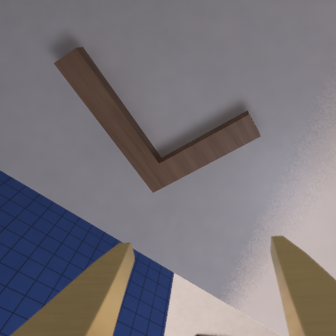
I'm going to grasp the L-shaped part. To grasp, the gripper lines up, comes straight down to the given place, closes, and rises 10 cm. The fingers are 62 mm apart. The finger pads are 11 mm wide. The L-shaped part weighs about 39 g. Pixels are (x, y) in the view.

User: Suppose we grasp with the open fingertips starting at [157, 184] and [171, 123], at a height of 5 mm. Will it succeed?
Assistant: No
